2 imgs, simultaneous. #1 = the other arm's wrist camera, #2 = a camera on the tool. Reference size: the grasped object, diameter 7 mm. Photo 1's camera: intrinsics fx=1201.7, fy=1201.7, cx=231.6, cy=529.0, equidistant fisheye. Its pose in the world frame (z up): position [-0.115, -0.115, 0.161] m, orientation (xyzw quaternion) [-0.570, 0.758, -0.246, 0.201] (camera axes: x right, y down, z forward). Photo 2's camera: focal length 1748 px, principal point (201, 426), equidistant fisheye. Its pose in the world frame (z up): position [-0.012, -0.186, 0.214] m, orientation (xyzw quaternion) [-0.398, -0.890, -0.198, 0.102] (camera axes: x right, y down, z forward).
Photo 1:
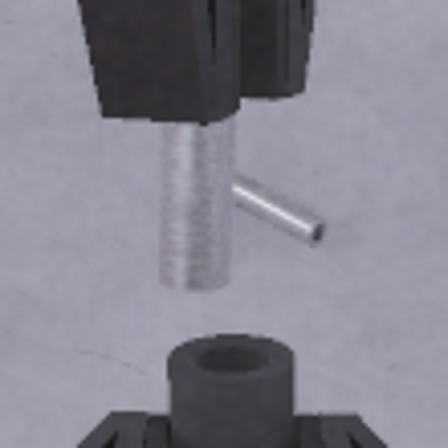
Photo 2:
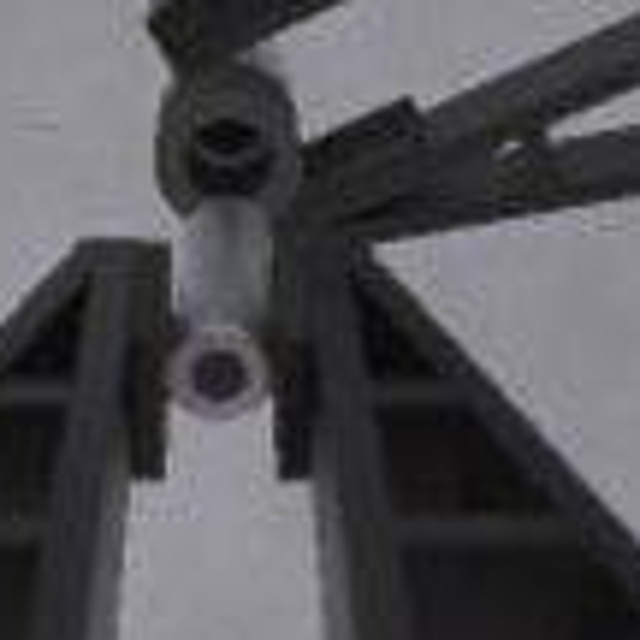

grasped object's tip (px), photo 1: (194, 279)
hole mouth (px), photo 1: (231, 356)
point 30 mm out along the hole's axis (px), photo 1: (227, 50)
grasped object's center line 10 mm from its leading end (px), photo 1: (197, 179)
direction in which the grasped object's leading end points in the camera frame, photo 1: [-0.04, 0.87, 0.50]
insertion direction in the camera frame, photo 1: [0.01, 0.87, 0.50]
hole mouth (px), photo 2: (228, 163)
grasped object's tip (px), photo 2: (228, 239)
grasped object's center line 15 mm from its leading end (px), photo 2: (223, 306)
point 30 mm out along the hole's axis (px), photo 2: (229, 305)
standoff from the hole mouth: 7.4 mm
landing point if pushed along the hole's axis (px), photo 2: (227, 207)
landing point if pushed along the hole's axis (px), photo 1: (196, 350)
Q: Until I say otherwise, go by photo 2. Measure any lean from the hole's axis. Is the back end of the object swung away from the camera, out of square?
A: No
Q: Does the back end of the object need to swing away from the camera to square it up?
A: Yes
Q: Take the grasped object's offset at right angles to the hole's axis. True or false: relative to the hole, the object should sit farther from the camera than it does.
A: False
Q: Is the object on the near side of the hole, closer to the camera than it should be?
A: No
